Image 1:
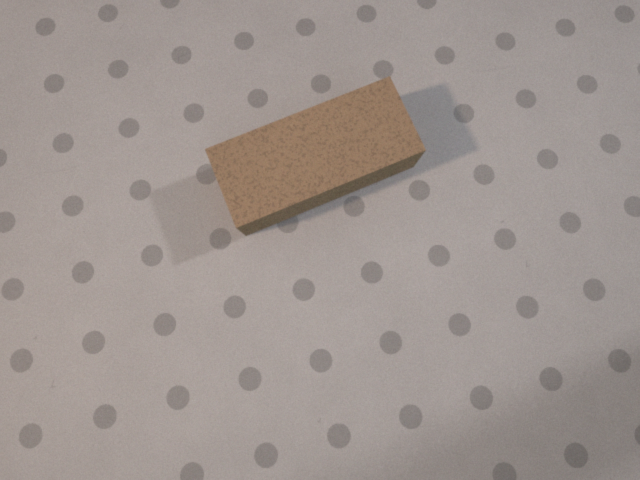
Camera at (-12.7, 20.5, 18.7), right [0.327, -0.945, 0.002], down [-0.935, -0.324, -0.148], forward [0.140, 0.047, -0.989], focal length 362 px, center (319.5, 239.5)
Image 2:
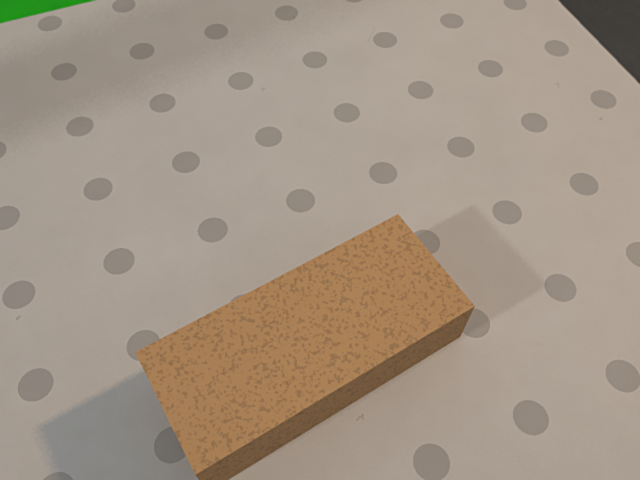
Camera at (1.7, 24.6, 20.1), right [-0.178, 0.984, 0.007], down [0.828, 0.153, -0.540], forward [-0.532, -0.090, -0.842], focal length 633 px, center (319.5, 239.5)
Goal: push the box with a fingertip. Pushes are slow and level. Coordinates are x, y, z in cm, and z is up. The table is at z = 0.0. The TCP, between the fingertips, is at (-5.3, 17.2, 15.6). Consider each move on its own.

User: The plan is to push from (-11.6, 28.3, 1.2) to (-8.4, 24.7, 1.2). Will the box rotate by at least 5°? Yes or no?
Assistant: No

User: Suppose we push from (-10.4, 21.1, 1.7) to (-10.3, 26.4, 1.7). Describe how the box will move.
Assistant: It slides, and turns clockwise by about 20° (seen from above).

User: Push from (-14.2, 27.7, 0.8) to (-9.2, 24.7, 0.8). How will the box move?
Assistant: It slides along with almost no turn.

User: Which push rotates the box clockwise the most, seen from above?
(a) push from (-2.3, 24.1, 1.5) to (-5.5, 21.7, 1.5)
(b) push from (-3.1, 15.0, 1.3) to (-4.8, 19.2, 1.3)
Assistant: (a)

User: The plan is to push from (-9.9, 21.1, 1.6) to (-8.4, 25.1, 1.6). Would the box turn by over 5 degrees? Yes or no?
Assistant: Yes

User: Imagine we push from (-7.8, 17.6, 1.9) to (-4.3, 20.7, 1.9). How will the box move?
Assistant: It slides, and turns counterclockwise by about 30° (seen from above).

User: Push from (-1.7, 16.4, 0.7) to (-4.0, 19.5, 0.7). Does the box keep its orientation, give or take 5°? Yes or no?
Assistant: Yes

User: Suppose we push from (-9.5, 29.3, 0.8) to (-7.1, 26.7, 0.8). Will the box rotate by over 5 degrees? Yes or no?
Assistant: Yes

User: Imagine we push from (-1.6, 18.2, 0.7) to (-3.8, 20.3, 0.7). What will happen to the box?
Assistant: It slides along with almost no turn.

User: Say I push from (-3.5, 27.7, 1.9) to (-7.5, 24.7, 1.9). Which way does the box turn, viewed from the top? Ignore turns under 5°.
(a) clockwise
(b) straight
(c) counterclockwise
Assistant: c
